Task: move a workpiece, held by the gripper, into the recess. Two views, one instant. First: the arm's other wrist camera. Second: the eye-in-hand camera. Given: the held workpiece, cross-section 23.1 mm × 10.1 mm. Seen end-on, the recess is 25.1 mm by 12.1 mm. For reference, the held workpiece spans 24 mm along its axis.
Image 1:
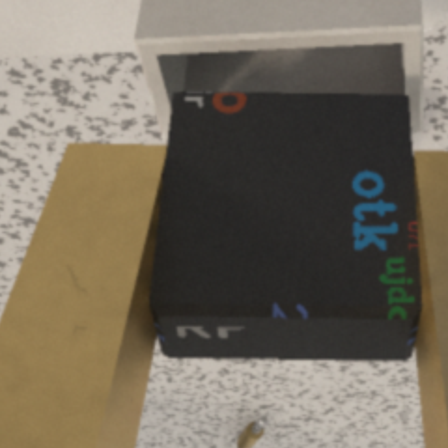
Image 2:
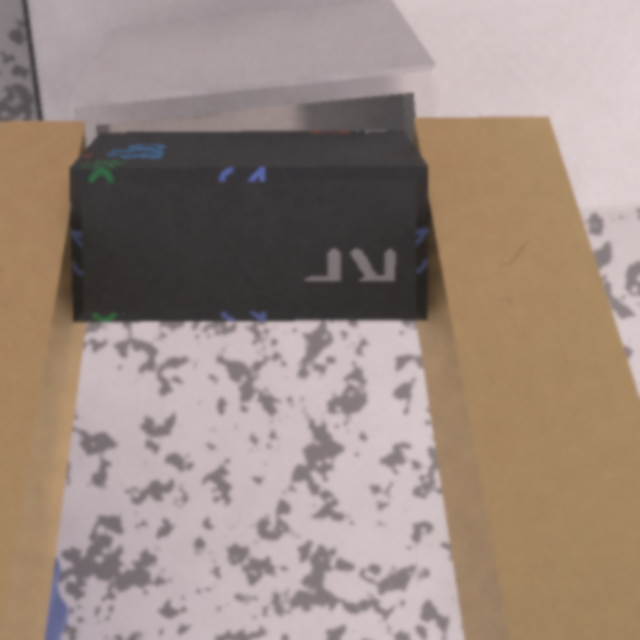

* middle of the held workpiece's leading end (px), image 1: (291, 118)
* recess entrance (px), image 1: (284, 90)
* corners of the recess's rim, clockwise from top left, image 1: (156, 54), (404, 42), (405, 123), (177, 132)
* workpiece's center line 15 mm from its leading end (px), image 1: (288, 247)
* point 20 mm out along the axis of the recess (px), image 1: (277, 248)
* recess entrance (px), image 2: (262, 183)
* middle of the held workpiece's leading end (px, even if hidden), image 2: (252, 195)
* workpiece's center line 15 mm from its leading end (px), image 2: (250, 225)
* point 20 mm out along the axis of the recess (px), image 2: (264, 243)
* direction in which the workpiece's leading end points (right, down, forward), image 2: [0.02, -0.18, 0.98]
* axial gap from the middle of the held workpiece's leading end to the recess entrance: 4 mm
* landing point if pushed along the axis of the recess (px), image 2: (252, 184)
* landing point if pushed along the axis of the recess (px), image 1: (292, 89)
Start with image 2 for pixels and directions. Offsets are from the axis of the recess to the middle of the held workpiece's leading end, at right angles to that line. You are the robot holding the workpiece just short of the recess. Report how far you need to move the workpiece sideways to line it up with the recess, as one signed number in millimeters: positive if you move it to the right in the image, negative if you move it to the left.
+1 mm
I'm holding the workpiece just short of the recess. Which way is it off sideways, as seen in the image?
Left.
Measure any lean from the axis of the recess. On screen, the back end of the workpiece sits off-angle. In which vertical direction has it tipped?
Up
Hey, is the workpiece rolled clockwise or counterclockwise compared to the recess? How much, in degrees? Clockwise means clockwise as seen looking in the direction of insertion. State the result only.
5 degrees clockwise
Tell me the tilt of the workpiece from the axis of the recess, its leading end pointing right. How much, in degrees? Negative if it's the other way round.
1
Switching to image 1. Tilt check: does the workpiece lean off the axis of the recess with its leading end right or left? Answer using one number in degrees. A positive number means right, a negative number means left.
-1
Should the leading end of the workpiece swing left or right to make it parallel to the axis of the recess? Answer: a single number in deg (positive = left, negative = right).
-1
